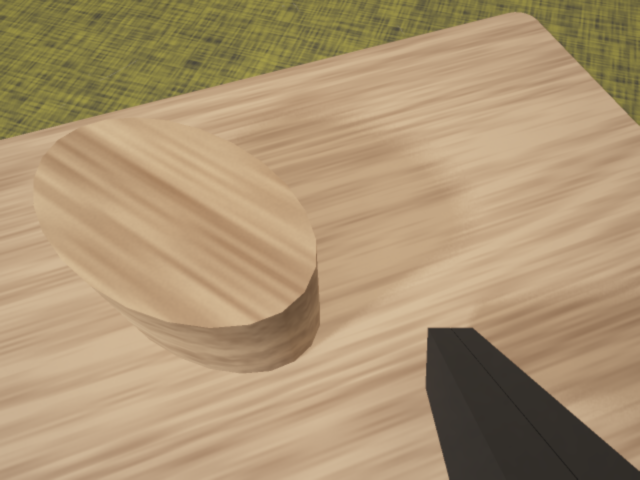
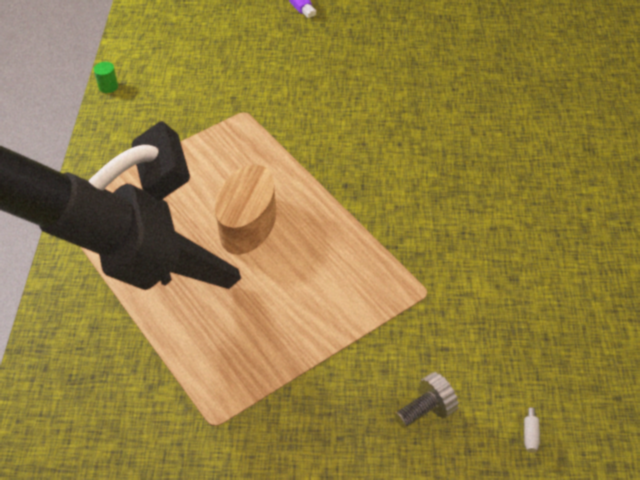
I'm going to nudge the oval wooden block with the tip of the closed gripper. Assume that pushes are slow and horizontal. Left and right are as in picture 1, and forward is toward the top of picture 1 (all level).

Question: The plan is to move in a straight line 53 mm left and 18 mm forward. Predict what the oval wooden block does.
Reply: It slides along with almost no turn.

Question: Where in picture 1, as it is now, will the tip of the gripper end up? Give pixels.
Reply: [266, 299]

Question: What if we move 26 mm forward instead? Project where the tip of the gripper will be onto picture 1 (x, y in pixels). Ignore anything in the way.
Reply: [435, 272]

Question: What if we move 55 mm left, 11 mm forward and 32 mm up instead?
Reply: [238, 272]

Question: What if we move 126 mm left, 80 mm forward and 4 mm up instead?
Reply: [80, 141]

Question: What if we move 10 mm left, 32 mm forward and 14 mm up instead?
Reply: [407, 234]

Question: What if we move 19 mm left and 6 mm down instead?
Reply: [378, 361]
